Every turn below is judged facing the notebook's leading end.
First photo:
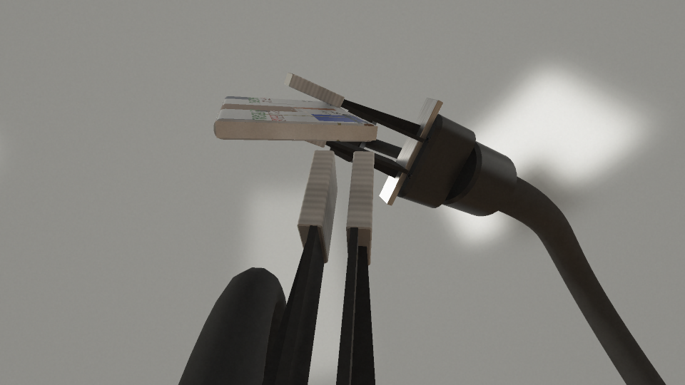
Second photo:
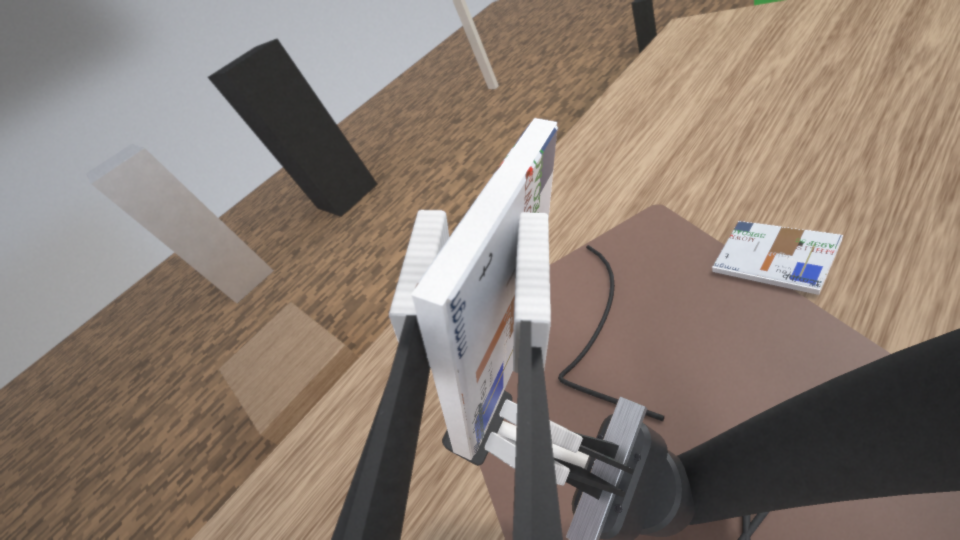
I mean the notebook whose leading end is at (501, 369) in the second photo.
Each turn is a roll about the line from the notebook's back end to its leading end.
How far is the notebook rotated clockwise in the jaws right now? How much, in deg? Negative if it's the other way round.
-19
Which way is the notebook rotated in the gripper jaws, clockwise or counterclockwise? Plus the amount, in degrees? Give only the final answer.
counterclockwise, 19 degrees
